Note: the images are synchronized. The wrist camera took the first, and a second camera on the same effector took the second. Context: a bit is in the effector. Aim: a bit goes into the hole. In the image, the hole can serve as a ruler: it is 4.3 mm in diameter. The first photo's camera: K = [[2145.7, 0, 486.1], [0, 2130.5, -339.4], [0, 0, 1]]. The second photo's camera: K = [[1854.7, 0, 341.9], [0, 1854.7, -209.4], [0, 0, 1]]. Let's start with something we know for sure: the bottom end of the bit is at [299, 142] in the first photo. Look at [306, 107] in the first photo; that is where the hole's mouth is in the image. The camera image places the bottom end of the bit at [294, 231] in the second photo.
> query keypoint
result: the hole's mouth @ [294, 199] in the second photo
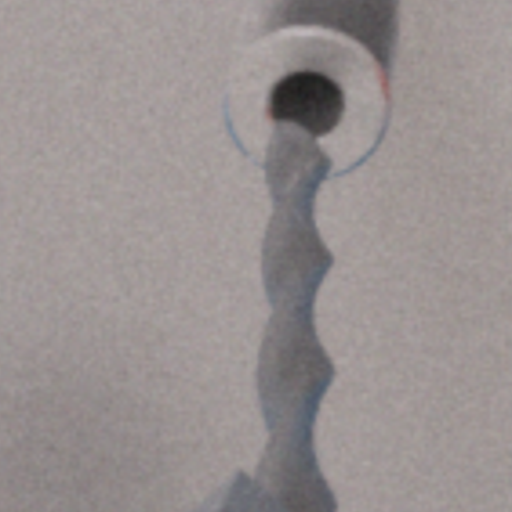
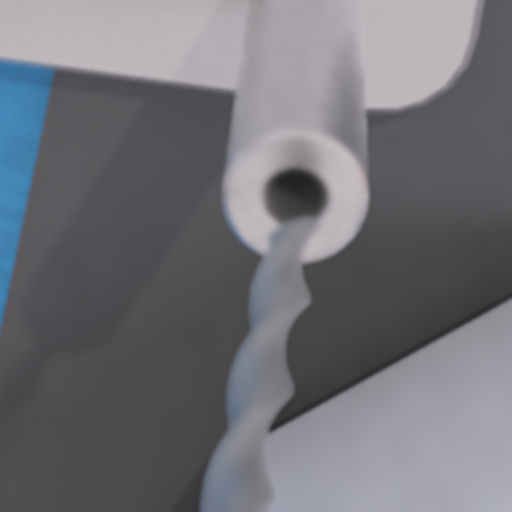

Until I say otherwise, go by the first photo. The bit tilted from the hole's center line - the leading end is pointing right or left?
left

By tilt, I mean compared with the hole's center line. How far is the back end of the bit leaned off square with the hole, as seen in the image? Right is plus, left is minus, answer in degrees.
5°

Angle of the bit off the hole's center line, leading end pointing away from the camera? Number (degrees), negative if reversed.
-3

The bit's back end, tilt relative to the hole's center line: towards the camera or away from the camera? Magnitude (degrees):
away, 3°

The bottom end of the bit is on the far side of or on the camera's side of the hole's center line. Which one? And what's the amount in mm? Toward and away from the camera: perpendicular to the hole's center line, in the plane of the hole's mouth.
0 mm

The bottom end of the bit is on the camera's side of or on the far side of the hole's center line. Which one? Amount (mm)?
0 mm

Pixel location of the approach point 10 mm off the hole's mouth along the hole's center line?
[291, 191]

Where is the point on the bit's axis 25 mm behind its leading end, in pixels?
[295, 436]

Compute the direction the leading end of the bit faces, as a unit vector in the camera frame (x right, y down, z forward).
[-0.08, -0.30, 0.95]

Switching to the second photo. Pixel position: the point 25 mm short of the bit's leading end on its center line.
[239, 486]

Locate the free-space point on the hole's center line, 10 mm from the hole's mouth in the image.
[290, 274]

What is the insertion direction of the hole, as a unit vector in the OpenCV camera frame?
[0.00, -0.24, 0.97]

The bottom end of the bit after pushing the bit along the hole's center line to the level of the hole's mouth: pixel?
[296, 199]

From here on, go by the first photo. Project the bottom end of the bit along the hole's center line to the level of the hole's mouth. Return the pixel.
[306, 106]
